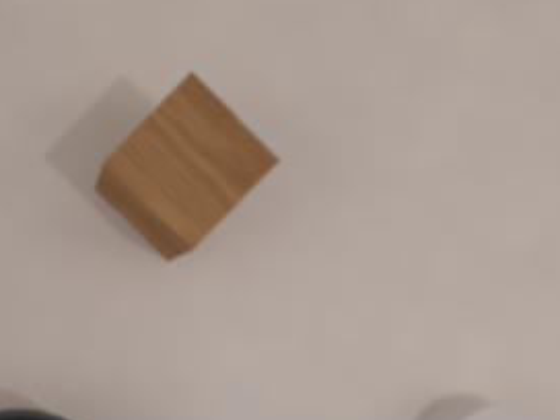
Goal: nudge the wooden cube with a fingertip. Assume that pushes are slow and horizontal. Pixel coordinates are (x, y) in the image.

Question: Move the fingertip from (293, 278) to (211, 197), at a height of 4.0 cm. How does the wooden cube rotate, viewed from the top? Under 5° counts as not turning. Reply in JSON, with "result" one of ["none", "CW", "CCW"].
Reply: {"result": "none"}
